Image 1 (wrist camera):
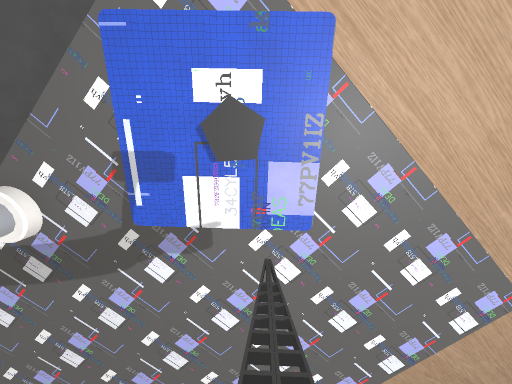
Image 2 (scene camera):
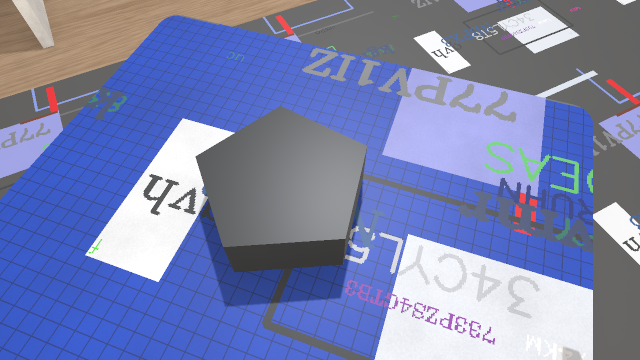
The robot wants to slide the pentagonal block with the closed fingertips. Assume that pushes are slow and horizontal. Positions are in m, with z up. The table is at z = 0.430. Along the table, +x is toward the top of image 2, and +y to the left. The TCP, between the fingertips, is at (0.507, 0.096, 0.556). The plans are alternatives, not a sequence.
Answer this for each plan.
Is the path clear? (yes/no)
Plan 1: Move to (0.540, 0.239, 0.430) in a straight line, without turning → no
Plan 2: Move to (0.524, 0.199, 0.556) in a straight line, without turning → yes
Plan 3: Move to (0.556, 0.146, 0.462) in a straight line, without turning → yes
